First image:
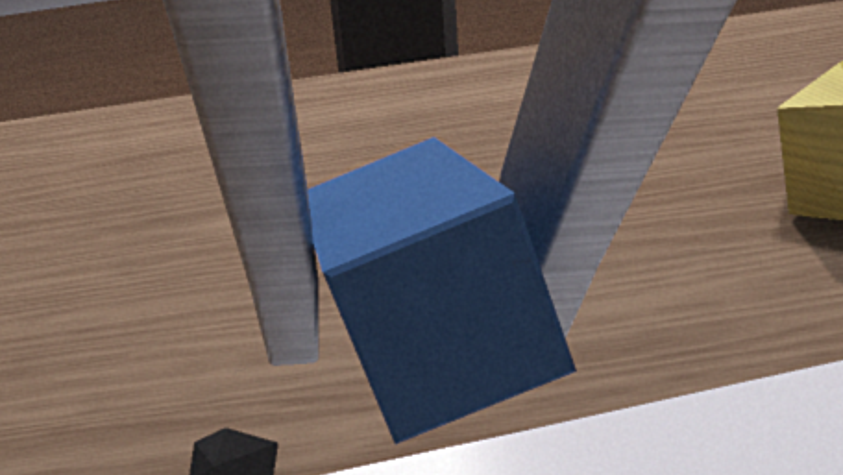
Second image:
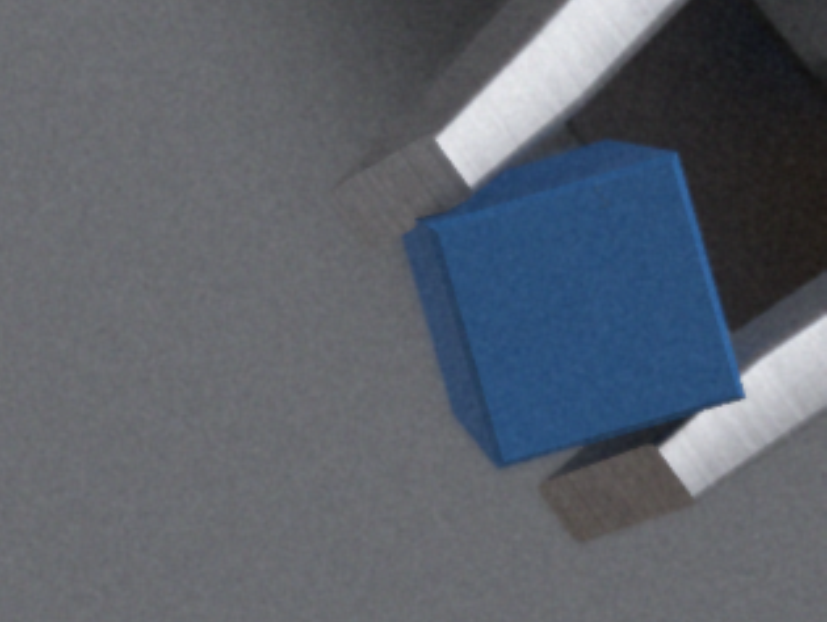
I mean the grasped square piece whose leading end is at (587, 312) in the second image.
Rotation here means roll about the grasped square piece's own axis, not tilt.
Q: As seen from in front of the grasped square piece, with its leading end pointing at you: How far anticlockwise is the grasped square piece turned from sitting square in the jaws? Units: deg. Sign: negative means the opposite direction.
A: -19.4
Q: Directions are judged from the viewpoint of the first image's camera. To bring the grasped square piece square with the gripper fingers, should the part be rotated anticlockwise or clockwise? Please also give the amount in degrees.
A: Clockwise, 19.4 degrees
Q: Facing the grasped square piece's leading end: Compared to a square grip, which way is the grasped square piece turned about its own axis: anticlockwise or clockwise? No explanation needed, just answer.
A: Clockwise
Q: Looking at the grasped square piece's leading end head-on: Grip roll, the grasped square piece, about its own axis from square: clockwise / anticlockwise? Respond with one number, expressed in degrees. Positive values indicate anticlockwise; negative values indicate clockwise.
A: -19.4
